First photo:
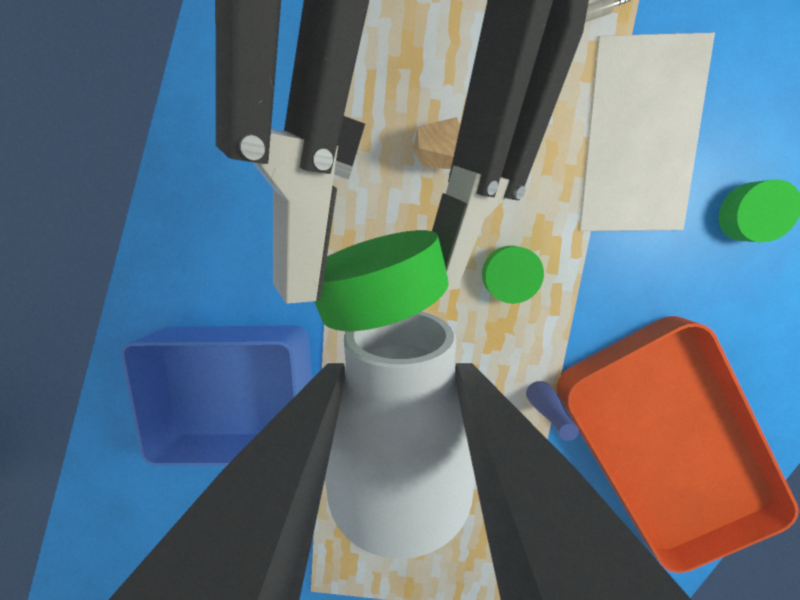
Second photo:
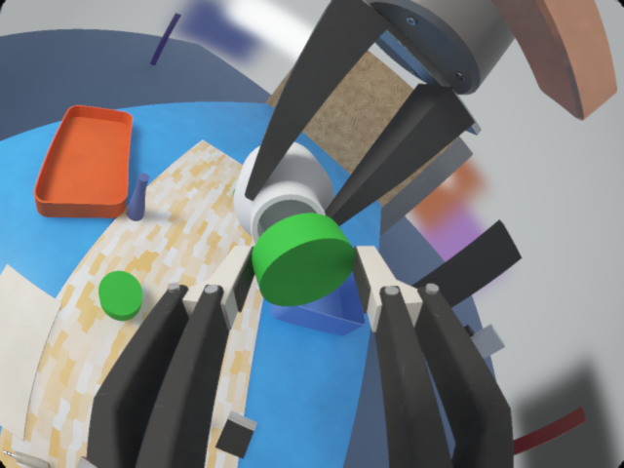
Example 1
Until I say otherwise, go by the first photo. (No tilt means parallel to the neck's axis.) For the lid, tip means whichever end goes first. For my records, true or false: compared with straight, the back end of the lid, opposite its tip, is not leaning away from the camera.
False
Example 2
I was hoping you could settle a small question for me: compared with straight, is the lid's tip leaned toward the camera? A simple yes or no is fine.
Yes
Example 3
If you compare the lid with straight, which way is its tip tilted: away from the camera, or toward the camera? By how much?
Toward the camera, 2 degrees
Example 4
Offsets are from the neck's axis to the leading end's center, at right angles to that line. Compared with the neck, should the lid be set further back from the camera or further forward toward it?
Further forward
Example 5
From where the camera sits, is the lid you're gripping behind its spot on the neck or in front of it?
Behind
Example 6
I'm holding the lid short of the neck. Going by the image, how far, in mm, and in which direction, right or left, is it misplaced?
5.2 mm, left
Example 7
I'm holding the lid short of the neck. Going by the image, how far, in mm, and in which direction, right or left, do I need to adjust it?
5.2 mm, right
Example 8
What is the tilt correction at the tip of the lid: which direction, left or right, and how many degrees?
Left, 16°
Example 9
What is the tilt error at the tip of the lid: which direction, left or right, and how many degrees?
Right, 16°
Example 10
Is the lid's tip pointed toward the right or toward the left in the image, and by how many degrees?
Toward the right, 16°
